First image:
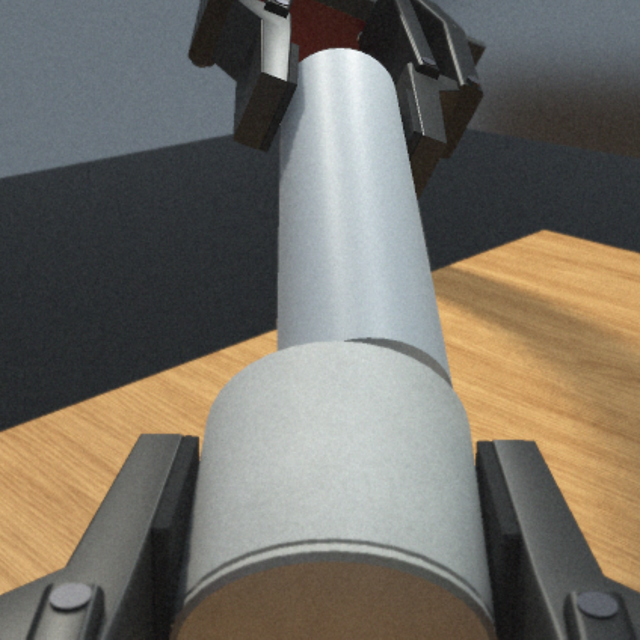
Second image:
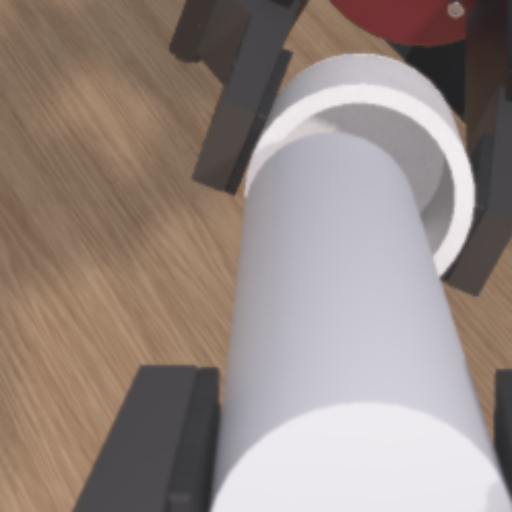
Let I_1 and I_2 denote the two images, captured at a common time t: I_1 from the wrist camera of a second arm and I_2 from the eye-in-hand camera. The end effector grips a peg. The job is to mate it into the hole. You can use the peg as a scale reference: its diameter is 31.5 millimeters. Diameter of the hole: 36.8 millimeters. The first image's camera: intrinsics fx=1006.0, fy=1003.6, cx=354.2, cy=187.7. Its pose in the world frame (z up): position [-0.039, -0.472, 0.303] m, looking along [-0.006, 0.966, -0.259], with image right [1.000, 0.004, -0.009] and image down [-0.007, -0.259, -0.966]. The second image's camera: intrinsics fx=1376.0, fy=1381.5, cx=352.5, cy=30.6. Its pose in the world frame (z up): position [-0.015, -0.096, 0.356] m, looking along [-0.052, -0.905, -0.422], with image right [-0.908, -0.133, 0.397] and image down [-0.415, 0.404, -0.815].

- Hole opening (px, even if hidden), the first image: [338, 441]
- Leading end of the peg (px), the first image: [365, 405]
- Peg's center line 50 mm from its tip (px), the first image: [351, 240]
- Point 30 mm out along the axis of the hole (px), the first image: [340, 323]
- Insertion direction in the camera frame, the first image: [0.00, 0.54, -0.84]
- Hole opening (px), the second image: [359, 197]
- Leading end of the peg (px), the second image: [329, 216]
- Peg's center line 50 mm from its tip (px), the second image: [339, 315]
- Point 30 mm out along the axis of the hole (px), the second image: [359, 242]
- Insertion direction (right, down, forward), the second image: [0.01, -0.14, 0.99]
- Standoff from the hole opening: 11 mm
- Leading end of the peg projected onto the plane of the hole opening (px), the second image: [331, 200]
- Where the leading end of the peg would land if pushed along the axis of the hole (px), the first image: [366, 453]
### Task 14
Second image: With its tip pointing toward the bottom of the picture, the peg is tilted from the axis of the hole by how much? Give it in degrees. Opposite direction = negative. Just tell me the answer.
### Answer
-1
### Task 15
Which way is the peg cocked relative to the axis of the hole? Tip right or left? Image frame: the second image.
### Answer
Left
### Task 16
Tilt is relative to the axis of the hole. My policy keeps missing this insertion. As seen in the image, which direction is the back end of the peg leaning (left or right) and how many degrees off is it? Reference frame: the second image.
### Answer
Right, 3 degrees
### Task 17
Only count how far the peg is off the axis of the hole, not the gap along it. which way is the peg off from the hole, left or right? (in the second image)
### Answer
left
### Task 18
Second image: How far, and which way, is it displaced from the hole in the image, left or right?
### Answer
5 mm left
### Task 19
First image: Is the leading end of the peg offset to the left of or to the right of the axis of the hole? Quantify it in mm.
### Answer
Right, 5 mm
